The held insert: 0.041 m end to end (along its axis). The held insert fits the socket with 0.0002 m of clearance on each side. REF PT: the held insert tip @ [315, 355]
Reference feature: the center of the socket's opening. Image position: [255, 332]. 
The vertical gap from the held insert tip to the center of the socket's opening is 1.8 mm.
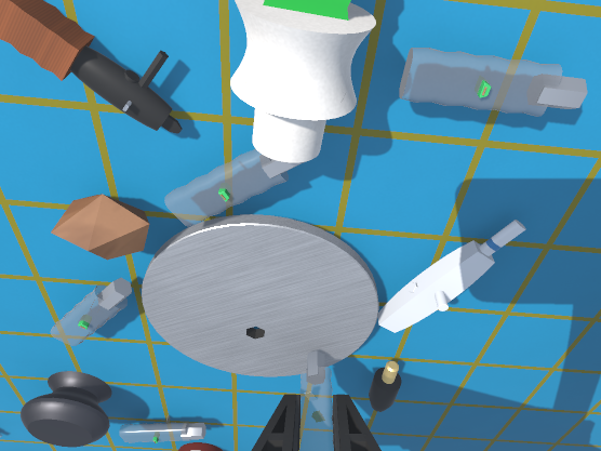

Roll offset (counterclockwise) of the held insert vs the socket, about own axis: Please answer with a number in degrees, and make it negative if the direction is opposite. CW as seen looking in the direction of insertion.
-2
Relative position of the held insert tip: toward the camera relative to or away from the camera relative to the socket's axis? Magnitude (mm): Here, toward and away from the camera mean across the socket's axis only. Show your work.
Tip at [315, 355], socket at [255, 332]
Gap along the axis ≈ 1.8 mm
Pushed straight in, it lands at [315, 351]
Its miss has a component of 16.0 px away from the camera
Scale that way ≈ 1.52 px/mm
Offset = 16.0 / 1.52 = 10.5 mm
Final answer: 10.5 mm away
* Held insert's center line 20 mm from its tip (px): [316, 403]
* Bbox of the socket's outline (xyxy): [246, 326, 264, 338]
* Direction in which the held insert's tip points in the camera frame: [0.00, -0.66, 0.75]
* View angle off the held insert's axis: 56°
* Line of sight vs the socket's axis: 54°
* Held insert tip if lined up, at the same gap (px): [254, 336]
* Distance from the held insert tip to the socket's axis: 26.1 mm
